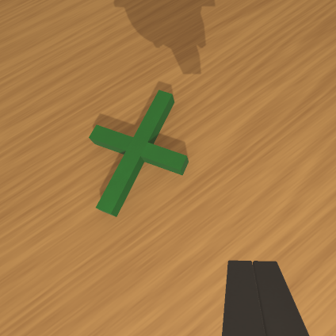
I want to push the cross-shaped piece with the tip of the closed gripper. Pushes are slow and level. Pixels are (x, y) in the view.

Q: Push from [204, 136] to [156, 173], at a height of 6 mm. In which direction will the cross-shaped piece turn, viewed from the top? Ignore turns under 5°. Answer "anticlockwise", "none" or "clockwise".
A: clockwise

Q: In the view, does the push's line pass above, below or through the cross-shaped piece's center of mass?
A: Below it

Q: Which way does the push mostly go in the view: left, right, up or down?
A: left
